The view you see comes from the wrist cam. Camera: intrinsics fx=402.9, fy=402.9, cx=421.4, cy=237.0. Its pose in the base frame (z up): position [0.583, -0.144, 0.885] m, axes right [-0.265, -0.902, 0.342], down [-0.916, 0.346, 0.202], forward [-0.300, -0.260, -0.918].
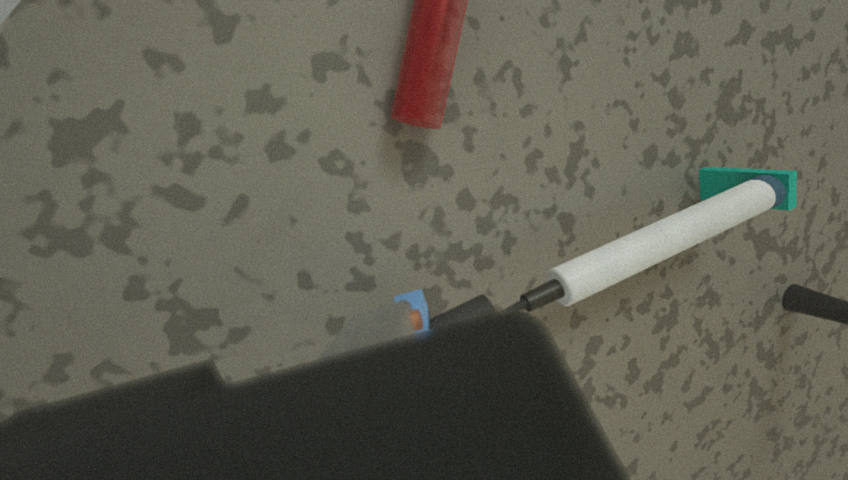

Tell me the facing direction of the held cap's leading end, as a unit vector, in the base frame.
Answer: [0.07, -1.00, 0.06]
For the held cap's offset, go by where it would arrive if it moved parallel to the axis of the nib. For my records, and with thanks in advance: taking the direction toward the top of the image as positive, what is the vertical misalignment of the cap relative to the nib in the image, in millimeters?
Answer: +3 mm
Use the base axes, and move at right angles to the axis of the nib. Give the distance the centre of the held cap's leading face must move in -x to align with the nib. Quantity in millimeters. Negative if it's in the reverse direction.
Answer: +3
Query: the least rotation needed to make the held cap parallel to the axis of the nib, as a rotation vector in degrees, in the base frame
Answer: [3, 0, -4]
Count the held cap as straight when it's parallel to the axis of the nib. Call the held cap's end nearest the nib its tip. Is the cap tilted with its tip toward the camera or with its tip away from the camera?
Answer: It's tilted 5° with its tip toward the camera.
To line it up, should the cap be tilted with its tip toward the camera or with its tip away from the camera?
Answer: Tilt it 5° with its tip away from the camera.
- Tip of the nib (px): (502, 313)
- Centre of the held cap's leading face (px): (490, 309)
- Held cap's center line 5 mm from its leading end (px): (476, 316)
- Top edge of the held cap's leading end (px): (482, 293)
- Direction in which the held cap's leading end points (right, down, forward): [0.90, -0.39, 0.19]
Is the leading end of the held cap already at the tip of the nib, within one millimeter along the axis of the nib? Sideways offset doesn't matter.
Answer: No
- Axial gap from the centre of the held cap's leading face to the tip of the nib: 4 mm
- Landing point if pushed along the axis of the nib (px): (500, 305)
